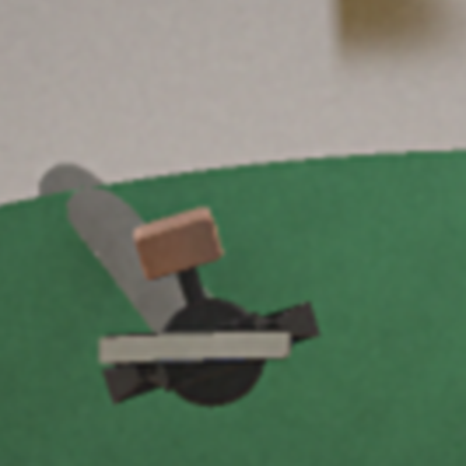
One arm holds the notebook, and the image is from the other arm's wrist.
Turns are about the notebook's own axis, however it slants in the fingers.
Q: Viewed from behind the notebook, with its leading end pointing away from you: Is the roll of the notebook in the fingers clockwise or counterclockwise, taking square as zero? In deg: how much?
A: 17 degrees counterclockwise
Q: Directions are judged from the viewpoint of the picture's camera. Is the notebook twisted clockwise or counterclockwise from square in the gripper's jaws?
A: clockwise
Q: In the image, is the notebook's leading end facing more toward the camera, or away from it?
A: toward
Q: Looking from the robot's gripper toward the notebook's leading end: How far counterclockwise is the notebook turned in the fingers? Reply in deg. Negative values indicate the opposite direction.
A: 17
